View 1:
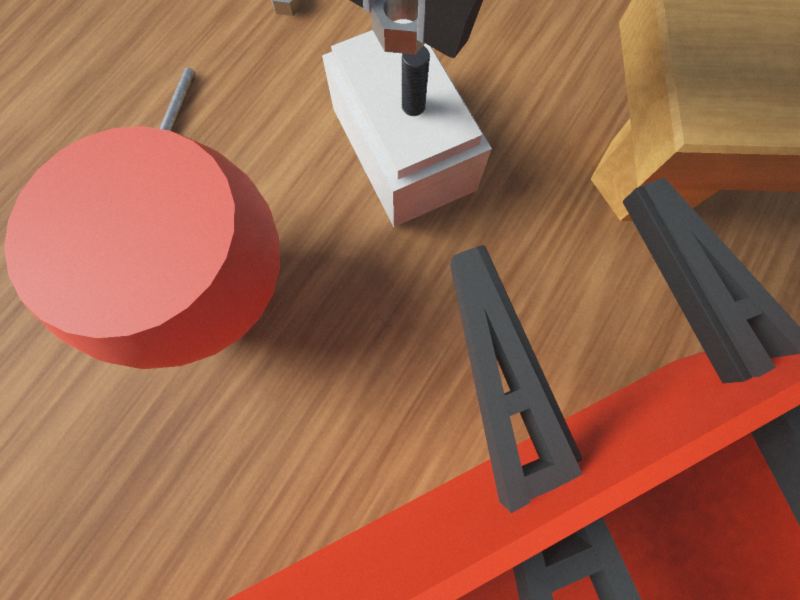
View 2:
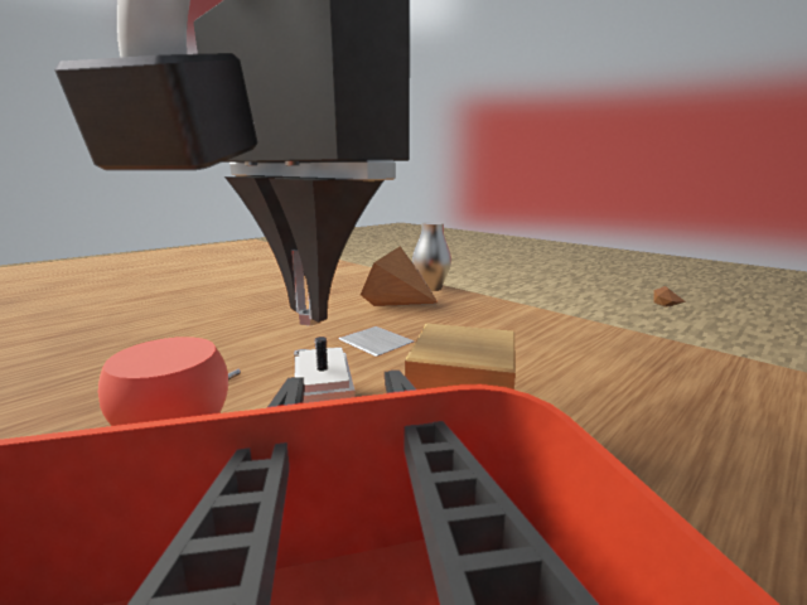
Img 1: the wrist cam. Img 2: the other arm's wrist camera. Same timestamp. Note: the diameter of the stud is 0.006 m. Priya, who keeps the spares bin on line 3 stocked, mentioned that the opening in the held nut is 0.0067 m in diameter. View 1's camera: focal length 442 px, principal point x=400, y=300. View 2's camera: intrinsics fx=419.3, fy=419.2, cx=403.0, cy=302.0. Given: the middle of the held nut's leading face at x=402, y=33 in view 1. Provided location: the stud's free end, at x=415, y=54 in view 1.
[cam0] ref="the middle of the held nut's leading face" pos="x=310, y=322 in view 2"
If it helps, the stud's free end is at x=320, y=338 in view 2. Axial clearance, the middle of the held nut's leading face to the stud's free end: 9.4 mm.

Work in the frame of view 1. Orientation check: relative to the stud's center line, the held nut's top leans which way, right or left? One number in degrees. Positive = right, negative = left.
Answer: 0

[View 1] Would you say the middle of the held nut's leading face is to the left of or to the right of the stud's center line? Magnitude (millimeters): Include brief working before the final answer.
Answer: Lower end at x=402, y=33, stud at x=415, y=54
Gap along the axis ≈ 9.4 mm
Pushed straight on, it lands at x=402, y=71
Its miss has a component of 13.2 px left
Scale that way ≈ 4.89 px/mm
Offset = 13.2 / 4.89 = 2.7 mm
Answer: 2.7 mm left

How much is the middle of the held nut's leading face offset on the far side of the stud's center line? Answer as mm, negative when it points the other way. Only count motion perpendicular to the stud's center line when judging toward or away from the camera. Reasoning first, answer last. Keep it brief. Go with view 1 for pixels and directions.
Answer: View 1: lower end at x=402, y=33, stud at x=415, y=54
View 2: lower end at x=310, y=322, stud at x=320, y=338
Let g be the gap along the axis, d the offset away from view 1's camera, and s the offset to the right in view 1
s ≈ -2.7 mm
In view 1 it looks 3.2 mm out along the axis: 0.68 g + 0.73 d + 0.01 s = 3.2
In view 2 it looks 7.7 mm out along the axis: 0.93 g + 0.33 d - 0.16 s = 7.7
Solving: g = 9.3 mm, d = -4.3 mm
Answer: -4.3

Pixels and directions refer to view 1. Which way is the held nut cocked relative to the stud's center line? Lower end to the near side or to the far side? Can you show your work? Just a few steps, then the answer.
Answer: If it were straight, the held nut would be seen about 45° from end-on
It's seen about 47° from end-on
Its top leans 47 - 45 = 2° to the far side, so its lower end points to the near side
Answer: near side
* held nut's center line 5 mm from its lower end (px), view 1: x=403, y=8
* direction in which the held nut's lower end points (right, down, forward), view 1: [-0.01, 0.28, 0.96]
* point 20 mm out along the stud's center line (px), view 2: x=318, y=298
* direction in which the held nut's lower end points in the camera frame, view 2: [-0.02, 0.96, 0.26]
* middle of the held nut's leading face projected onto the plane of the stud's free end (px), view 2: x=311, y=341
